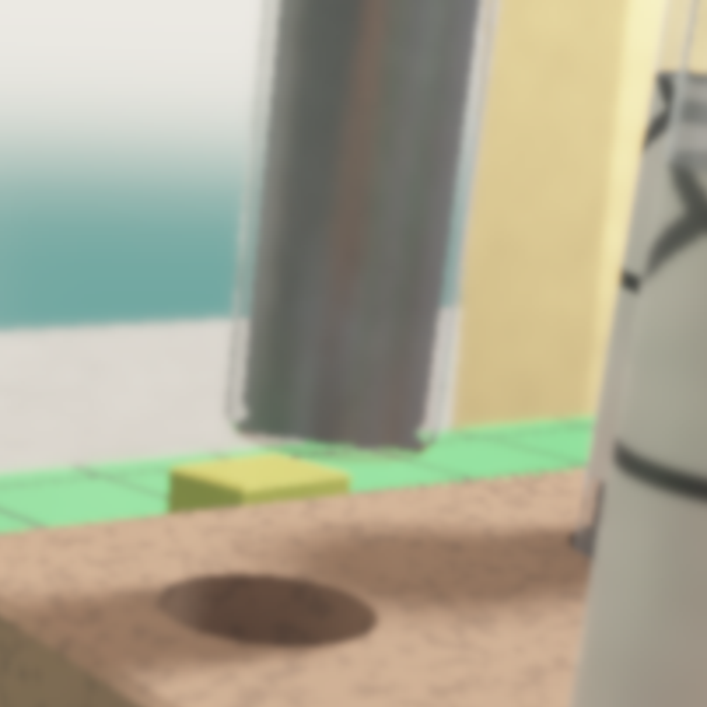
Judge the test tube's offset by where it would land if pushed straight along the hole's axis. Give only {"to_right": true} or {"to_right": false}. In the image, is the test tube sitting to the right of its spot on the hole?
{"to_right": true}

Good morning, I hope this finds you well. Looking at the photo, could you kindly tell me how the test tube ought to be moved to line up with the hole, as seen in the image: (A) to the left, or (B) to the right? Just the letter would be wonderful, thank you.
A

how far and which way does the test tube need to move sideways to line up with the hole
2.8 mm left
